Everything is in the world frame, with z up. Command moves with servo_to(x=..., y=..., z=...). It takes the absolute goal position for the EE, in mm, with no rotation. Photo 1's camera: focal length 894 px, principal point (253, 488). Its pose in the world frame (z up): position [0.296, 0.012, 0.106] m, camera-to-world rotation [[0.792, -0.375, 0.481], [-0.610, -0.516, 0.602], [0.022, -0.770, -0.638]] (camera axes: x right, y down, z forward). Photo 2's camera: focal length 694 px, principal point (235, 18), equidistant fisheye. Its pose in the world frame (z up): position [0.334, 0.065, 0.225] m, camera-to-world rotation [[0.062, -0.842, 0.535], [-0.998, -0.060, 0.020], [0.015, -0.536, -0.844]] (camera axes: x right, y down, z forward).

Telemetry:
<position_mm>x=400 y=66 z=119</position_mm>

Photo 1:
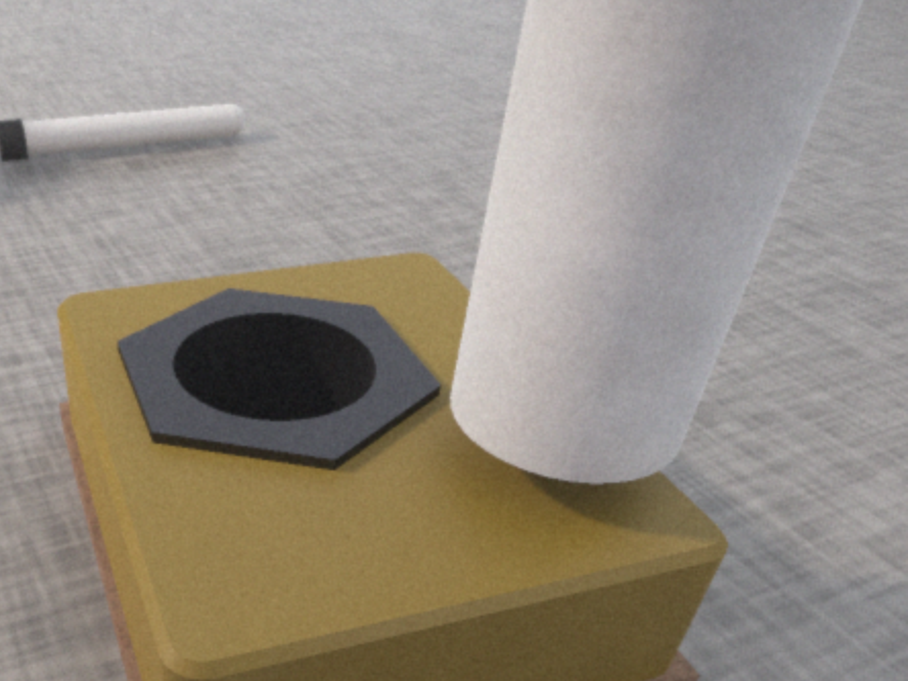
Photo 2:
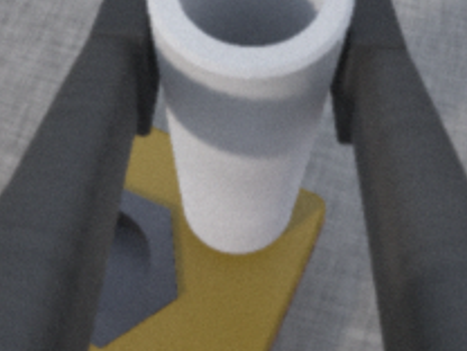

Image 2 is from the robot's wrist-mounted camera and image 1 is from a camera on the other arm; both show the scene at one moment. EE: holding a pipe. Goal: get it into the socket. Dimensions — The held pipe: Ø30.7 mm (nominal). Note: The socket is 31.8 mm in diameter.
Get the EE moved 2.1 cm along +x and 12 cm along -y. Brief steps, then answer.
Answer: Now at x=400 y=66 z=119
Move by x=21 y=-120 z=0
x: 400 + 21 = 421
y: 66 - 120 = -54
z: 119 + 0 = 119
Final answer: servo_to(x=421, y=-54, z=119)
